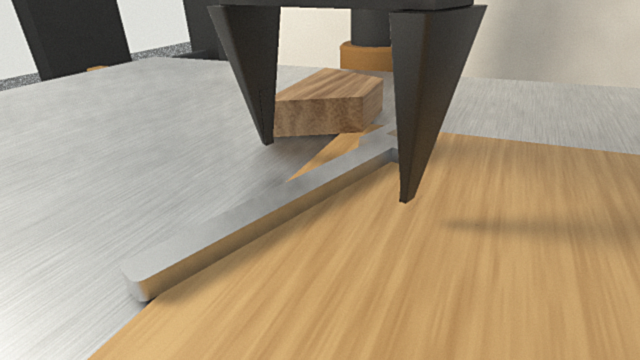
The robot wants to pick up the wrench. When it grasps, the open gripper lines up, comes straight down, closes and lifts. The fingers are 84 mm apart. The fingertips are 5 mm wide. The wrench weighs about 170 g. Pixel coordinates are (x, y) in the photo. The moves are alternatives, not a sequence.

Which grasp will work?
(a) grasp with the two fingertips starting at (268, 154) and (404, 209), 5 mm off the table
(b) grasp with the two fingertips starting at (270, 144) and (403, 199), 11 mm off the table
(a)
